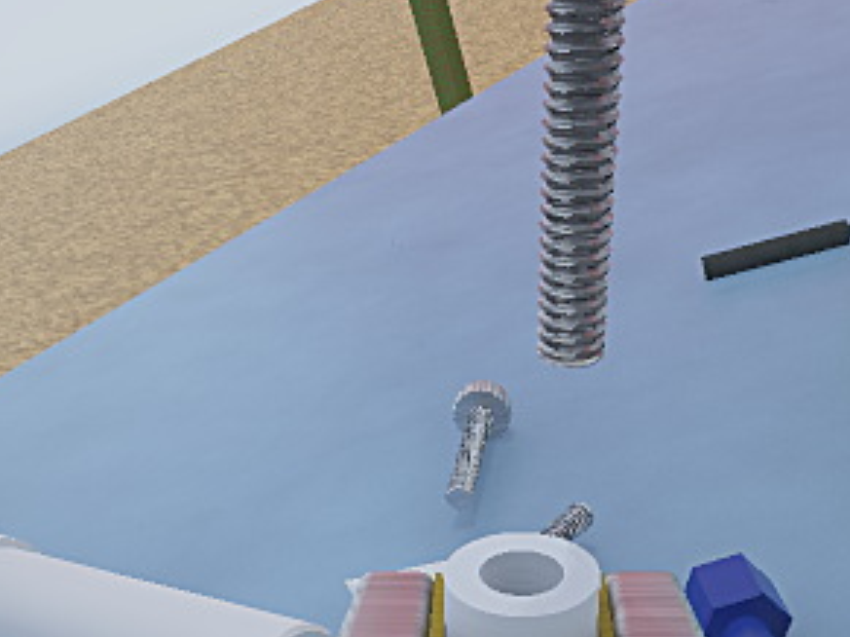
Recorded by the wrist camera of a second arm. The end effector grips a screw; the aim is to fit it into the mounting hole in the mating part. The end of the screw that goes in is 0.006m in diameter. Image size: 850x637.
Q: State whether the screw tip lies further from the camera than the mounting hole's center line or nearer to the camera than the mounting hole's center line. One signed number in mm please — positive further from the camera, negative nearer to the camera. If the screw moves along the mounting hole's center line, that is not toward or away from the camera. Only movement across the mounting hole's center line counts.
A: +10
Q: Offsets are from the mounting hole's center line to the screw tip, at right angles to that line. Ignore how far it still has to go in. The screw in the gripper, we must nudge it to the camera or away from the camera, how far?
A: To the camera, 10 mm.
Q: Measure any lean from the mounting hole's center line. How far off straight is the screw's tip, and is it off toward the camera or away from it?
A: 4°, away from the camera
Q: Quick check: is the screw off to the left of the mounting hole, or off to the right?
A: It's off to the right.
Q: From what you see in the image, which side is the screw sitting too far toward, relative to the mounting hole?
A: The right
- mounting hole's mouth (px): (521, 572)
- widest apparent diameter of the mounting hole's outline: 85 px
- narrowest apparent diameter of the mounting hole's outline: 45 px
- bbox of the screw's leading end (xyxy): [537, 339, 603, 369]
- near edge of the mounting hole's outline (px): (520, 596)
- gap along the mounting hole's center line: 16 mm
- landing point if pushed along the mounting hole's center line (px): (564, 513)
